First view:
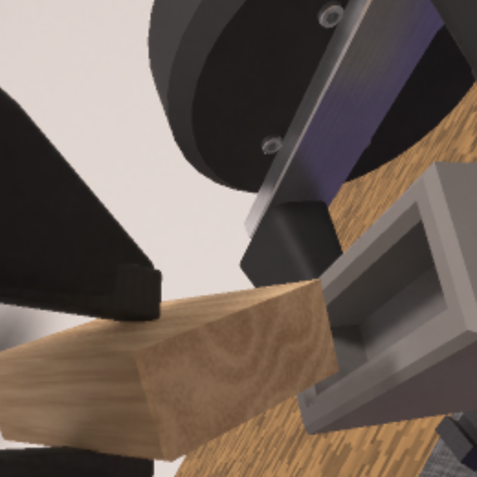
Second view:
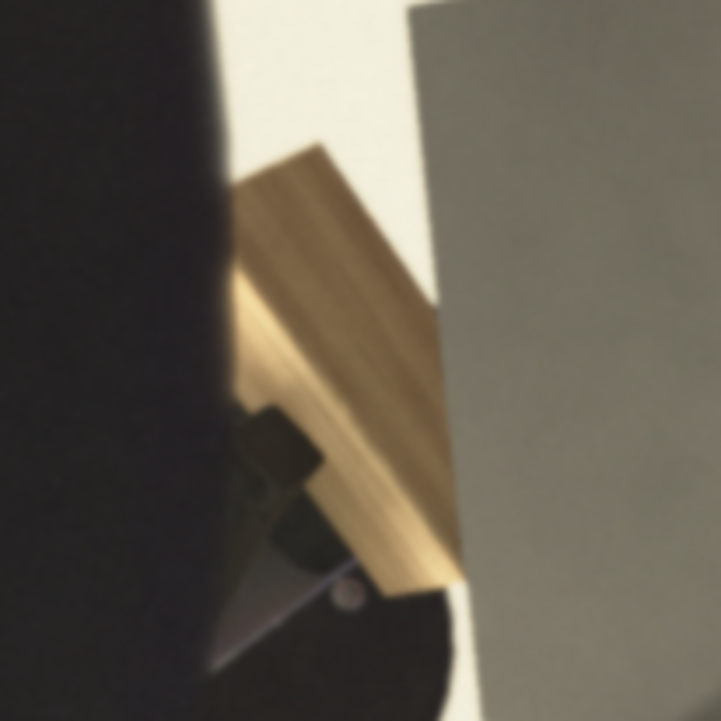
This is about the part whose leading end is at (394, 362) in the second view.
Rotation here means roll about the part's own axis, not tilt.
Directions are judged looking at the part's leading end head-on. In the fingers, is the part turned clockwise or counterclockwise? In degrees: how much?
2° clockwise
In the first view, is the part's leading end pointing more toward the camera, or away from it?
Away
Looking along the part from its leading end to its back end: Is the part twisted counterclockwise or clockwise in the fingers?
Clockwise
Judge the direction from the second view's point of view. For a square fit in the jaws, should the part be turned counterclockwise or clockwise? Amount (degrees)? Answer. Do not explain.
2° counterclockwise
